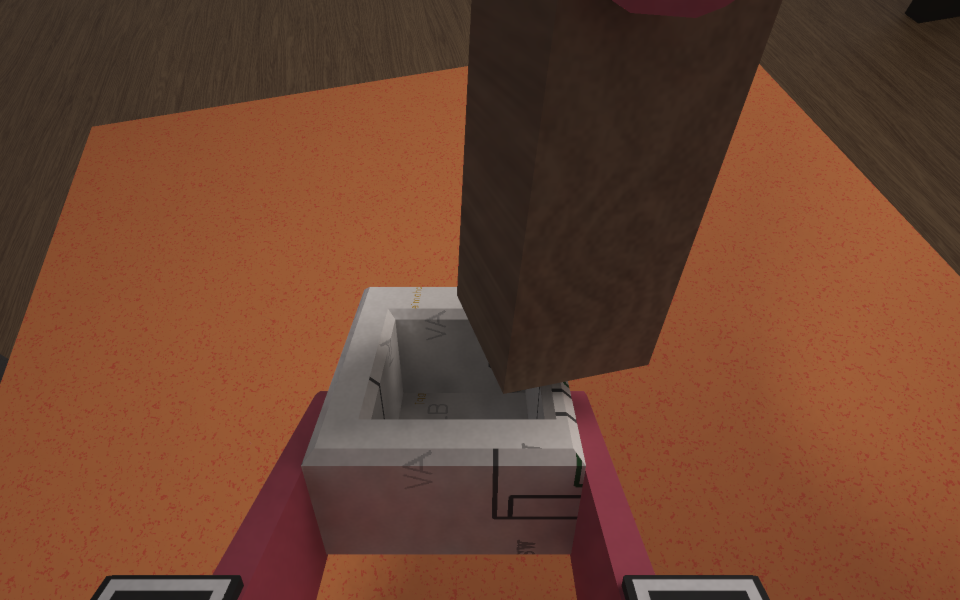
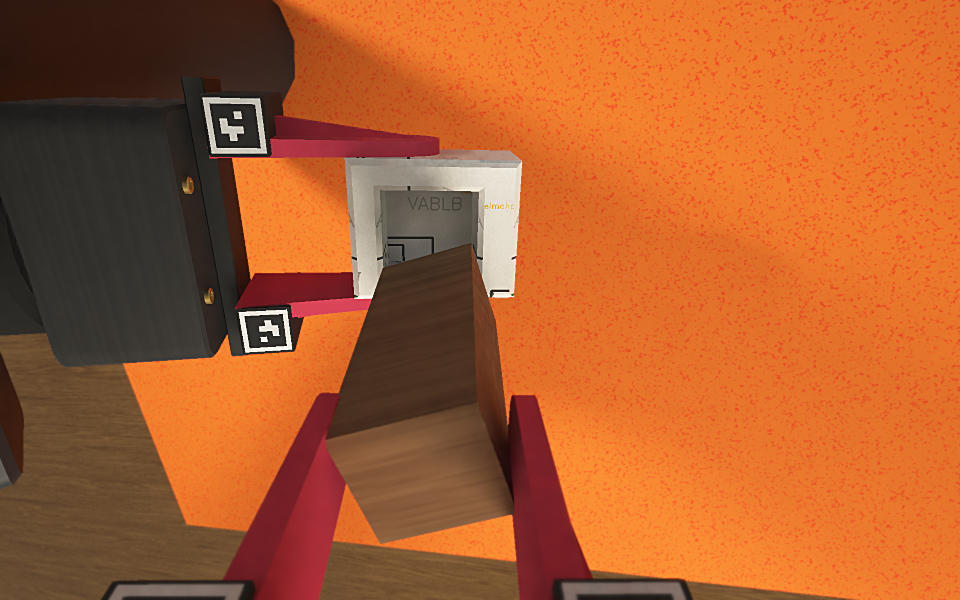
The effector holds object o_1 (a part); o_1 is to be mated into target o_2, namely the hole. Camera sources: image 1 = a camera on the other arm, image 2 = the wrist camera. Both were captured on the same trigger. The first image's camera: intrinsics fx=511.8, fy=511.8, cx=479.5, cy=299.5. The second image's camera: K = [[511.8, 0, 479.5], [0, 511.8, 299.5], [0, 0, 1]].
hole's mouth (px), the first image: (460, 356)
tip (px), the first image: (546, 328)
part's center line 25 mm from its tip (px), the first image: (566, 220)
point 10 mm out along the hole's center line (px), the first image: (459, 316)
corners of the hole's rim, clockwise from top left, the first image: (394, 313), (530, 313), (545, 412), (370, 412)
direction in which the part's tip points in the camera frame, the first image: [-0.07, 0.80, 0.60]
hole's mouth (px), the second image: (430, 240)
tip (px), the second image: (441, 295)
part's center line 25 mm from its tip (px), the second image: (437, 333)
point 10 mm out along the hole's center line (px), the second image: (430, 249)
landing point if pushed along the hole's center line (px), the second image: (440, 289)
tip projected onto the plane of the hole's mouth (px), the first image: (544, 346)
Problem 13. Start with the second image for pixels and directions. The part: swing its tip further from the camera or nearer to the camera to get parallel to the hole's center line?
further
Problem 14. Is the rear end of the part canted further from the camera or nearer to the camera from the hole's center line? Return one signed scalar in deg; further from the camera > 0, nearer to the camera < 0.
4
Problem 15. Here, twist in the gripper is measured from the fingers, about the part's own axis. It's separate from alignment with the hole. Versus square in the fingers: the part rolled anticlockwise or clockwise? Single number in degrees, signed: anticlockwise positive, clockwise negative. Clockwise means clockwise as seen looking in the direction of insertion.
18
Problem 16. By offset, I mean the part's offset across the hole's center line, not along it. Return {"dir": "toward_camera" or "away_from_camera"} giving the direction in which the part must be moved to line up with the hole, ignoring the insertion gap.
{"dir": "toward_camera"}
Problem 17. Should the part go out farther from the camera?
No
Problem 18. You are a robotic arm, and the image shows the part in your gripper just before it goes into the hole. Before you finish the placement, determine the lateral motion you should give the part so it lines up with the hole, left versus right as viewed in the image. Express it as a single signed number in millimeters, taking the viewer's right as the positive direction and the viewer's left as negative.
-2.4 mm
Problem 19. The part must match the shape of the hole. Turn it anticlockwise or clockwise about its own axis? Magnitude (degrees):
clockwise, 18°
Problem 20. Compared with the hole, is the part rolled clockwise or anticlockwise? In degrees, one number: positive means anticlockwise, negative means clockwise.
18
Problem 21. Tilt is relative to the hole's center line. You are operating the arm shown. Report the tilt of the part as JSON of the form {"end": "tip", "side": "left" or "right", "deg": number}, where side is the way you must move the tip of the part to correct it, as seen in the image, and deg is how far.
{"end": "tip", "side": "left", "deg": 4}
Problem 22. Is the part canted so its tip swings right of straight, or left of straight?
Right
